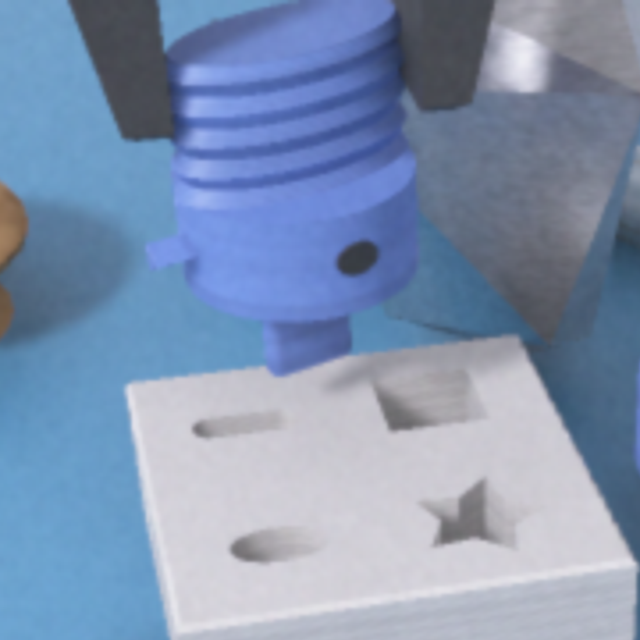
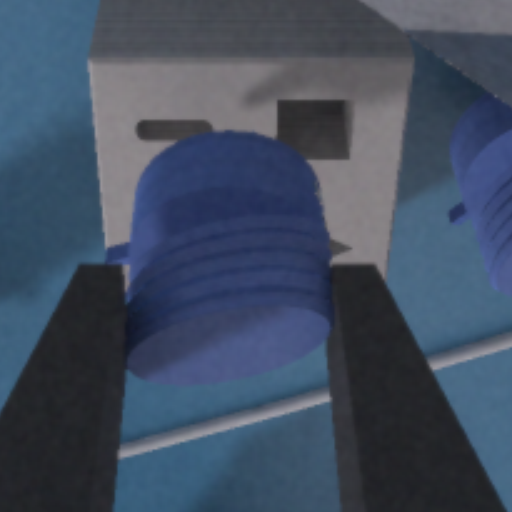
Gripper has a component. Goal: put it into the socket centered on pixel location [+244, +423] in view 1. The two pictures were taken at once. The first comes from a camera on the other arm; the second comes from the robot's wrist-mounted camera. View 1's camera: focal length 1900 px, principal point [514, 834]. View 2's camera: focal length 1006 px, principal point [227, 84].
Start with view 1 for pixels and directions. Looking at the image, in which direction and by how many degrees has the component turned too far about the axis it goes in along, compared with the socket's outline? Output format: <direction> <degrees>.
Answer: counterclockwise 20
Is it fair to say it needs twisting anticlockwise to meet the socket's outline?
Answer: No
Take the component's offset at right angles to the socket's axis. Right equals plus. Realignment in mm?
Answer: -9 mm
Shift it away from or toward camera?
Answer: Toward
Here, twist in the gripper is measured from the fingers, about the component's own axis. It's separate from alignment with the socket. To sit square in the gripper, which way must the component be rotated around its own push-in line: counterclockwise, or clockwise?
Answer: It must be rotated clockwise, by 20 degrees.
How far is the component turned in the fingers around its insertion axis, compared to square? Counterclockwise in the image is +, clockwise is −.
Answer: 20°
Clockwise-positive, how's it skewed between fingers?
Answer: -20°
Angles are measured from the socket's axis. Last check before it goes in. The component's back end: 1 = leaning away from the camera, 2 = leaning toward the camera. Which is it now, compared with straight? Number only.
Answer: 2
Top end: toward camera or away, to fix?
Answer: away
